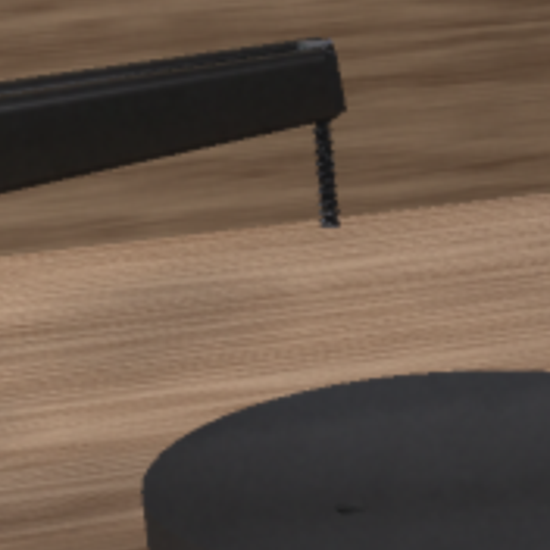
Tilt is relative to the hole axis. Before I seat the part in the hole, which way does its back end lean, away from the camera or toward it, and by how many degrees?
Away from the camera, by 7 degrees.
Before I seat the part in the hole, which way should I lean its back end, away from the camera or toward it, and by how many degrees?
Toward the camera, by 7 degrees.
